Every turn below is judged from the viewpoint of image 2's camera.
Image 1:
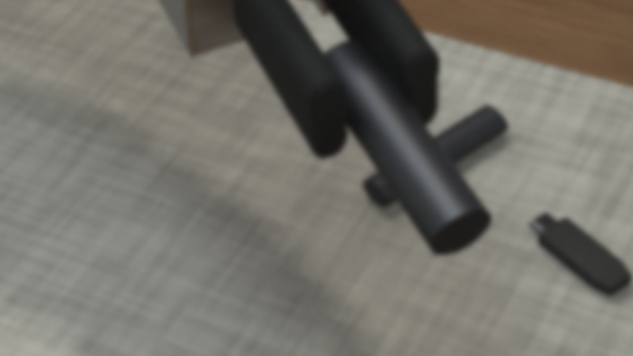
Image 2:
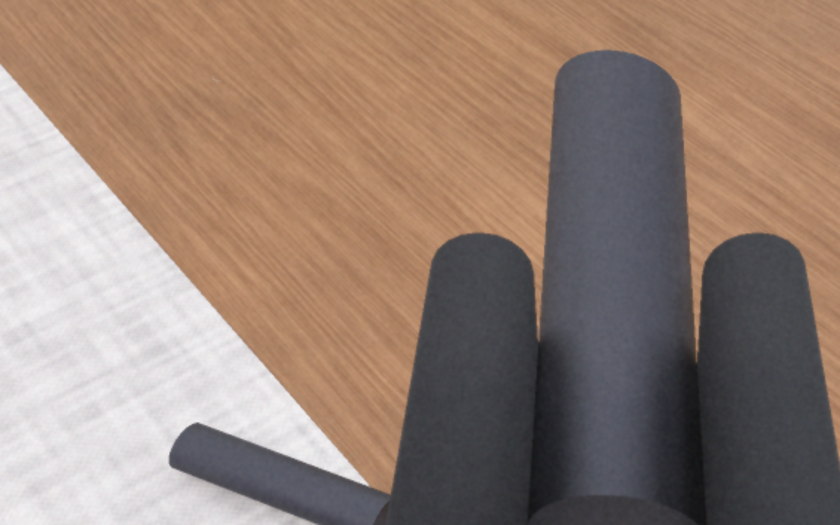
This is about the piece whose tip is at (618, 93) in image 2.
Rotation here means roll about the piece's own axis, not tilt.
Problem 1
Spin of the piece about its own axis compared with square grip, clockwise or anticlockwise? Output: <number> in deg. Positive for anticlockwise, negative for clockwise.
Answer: -18
